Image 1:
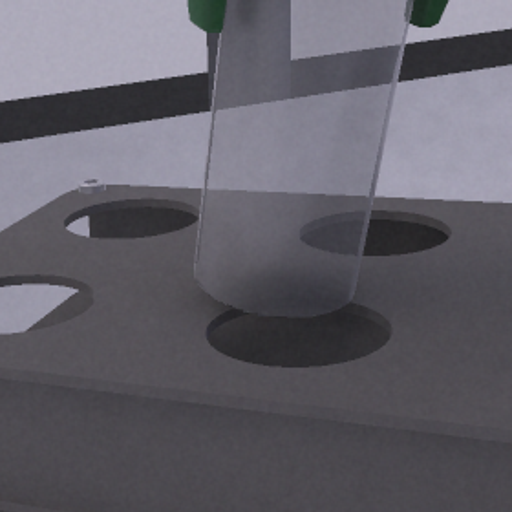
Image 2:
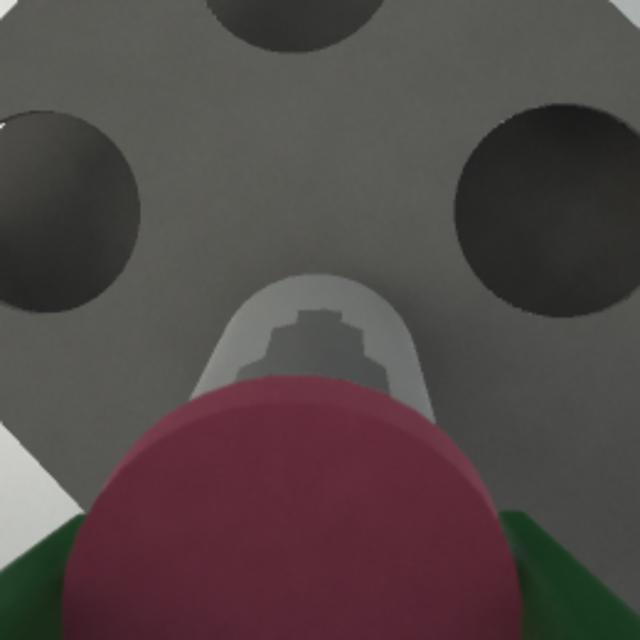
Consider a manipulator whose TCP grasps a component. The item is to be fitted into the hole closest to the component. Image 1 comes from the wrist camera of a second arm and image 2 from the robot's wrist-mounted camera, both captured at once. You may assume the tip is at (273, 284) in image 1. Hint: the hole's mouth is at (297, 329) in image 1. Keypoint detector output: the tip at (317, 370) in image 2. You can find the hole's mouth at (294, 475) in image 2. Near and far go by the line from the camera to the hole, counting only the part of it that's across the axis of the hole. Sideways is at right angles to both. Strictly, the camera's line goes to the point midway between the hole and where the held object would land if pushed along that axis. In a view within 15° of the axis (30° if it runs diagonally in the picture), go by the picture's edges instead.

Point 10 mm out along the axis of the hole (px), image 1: (297, 271)
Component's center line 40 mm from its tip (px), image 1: (309, 49)
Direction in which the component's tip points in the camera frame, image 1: [-0.07, 0.82, 0.57]
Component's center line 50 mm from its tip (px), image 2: (297, 567)
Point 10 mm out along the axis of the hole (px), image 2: (283, 497)
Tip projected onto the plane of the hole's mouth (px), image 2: (319, 367)
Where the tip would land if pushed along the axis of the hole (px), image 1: (273, 297)
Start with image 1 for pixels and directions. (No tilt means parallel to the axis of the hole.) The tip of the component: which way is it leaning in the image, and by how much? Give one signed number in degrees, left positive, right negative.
8.6°
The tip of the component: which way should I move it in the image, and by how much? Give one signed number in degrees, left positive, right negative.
-8.6°
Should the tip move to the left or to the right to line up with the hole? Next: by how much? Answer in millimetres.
Right, 4.1 mm
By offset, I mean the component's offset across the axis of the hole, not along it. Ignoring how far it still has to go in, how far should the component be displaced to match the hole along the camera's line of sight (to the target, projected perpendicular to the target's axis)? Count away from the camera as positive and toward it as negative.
-15.3 mm
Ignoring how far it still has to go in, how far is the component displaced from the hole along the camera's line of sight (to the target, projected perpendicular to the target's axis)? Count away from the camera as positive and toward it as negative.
+15.3 mm
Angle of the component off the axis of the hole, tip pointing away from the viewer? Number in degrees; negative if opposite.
5.2
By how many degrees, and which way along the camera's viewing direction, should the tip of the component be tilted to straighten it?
5.2° toward the camera
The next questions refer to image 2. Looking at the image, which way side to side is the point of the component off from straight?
Left
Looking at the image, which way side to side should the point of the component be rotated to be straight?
Right
